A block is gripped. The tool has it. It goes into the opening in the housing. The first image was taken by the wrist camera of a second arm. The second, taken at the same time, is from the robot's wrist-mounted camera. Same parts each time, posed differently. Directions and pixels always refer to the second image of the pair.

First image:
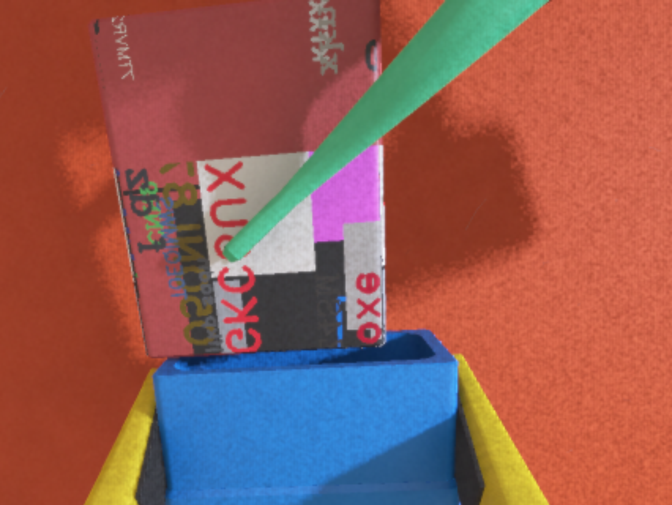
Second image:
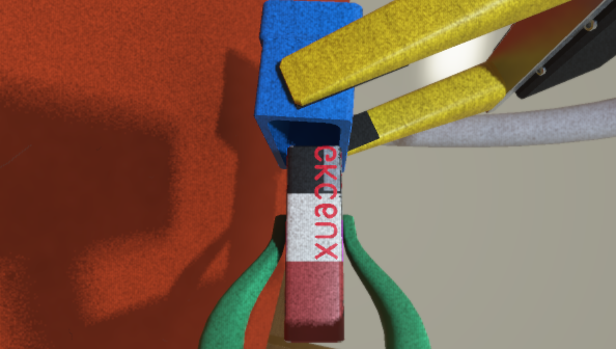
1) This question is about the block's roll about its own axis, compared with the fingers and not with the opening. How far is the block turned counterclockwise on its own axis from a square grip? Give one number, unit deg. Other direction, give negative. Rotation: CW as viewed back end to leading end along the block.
0.0
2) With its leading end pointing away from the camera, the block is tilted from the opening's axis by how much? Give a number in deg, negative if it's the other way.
-0.7
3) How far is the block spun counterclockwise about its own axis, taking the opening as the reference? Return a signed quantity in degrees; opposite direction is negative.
-2.4
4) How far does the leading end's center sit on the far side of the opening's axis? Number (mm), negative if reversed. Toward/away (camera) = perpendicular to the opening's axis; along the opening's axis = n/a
8.4
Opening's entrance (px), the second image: (308, 150)
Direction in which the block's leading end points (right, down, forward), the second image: [0.00, -0.98, 0.20]

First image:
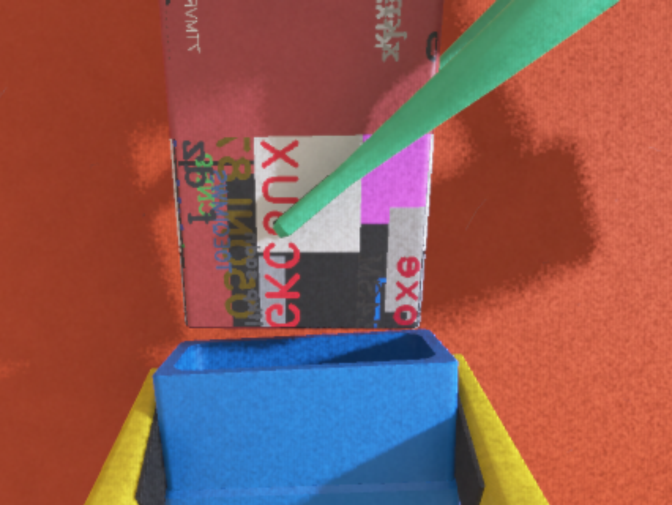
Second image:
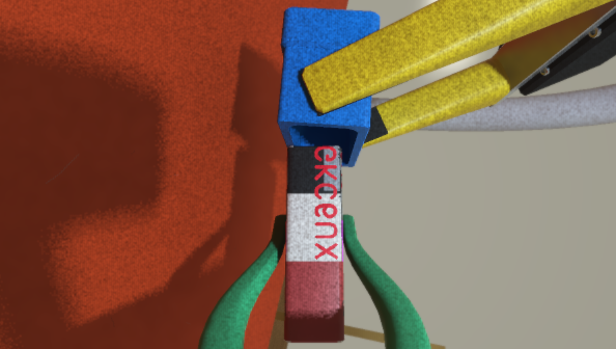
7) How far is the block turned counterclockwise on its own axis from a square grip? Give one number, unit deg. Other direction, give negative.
0.0
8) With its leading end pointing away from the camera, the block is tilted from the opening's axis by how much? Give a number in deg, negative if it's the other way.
2.9
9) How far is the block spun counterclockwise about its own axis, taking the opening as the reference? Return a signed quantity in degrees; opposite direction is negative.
-1.4
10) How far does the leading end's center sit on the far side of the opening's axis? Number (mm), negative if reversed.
0.1
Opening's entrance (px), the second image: (323, 148)
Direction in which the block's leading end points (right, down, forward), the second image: [0.00, -0.98, 0.20]
